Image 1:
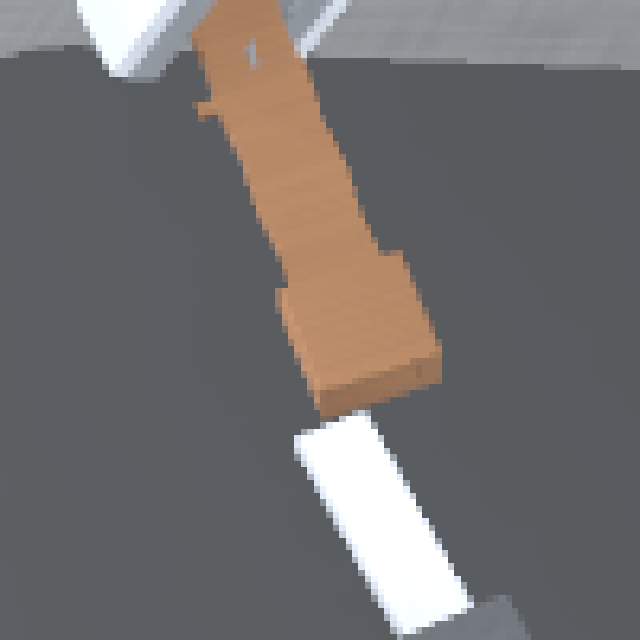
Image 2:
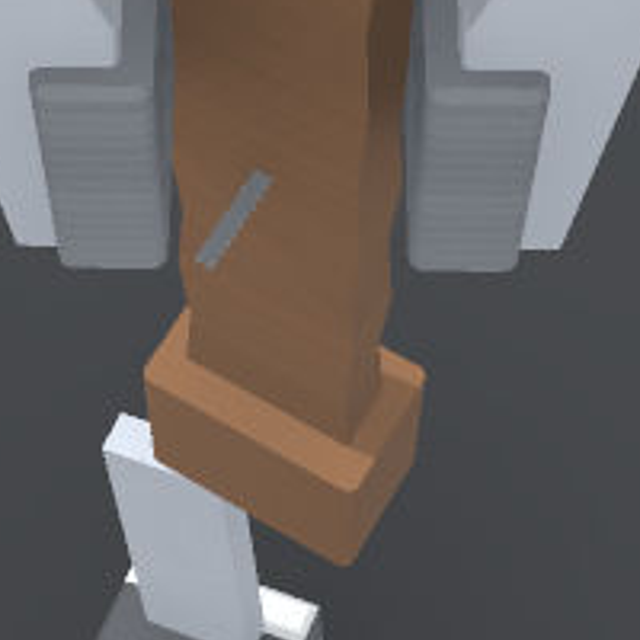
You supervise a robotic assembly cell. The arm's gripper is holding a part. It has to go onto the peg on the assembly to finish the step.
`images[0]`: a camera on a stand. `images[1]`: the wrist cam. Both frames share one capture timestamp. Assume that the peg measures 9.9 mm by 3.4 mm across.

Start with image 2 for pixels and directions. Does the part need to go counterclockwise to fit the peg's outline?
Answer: Yes
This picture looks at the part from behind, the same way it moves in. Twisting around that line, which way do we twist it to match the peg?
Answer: Counterclockwise.
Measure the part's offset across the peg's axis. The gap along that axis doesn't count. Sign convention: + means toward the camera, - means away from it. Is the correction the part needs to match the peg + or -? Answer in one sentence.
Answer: The correction is -.
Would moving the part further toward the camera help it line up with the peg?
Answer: No
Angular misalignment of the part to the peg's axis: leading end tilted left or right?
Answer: Left
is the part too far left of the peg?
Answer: no
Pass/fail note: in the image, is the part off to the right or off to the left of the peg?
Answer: Off to the right
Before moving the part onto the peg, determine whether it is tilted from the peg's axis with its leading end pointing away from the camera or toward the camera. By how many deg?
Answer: Away, 6°
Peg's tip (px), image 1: (329, 429)
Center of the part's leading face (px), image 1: (382, 386)
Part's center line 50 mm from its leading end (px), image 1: (249, 59)
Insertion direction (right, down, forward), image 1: [0.49, 0.85, -0.19]
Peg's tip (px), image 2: (169, 450)
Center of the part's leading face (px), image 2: (283, 456)
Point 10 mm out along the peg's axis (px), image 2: (155, 386)
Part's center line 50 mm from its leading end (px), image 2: (285, 123)
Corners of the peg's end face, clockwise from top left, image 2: (120, 412), (236, 453), (219, 490), (102, 448)
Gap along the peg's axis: 4 mm
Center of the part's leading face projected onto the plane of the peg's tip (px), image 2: (286, 479)
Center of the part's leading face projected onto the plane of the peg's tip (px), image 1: (394, 408)
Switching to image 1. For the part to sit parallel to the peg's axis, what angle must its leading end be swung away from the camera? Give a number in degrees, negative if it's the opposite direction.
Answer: -2
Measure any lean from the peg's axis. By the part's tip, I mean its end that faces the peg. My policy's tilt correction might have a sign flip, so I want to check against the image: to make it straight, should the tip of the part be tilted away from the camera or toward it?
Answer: The tip should be tilted toward the camera.
